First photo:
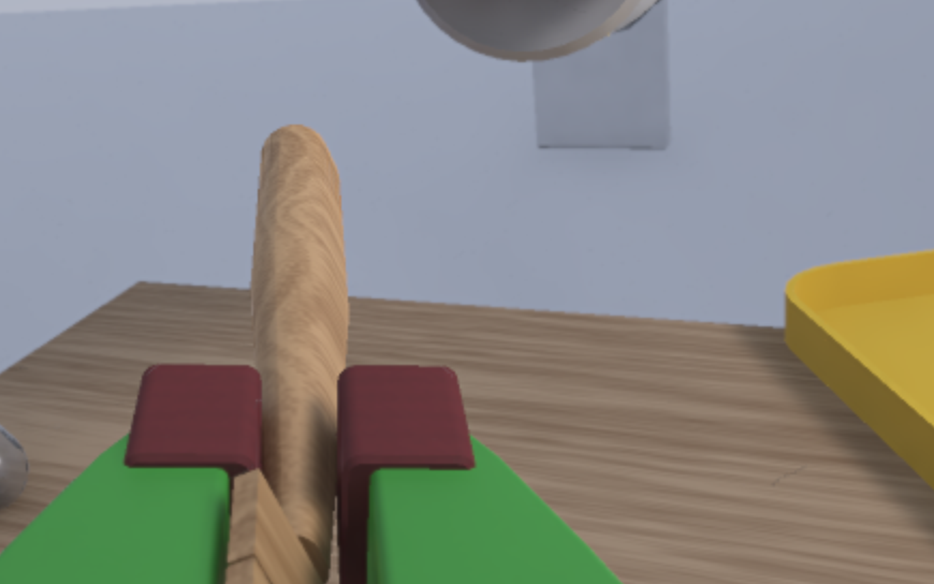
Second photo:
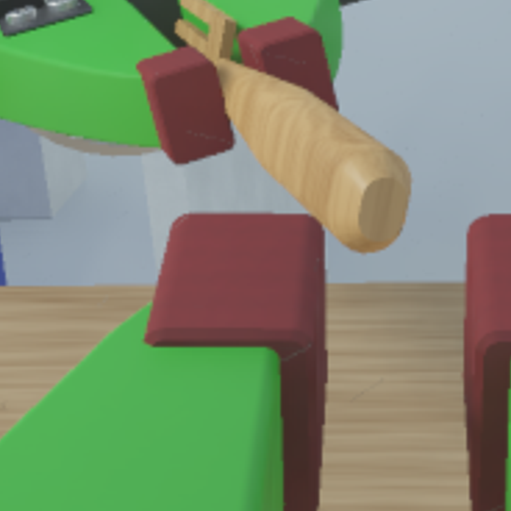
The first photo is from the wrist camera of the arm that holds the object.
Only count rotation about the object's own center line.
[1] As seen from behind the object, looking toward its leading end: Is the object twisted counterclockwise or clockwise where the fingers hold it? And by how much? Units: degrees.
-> Counterclockwise, 25 degrees

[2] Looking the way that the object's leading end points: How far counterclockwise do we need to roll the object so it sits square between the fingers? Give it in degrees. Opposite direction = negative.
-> -25
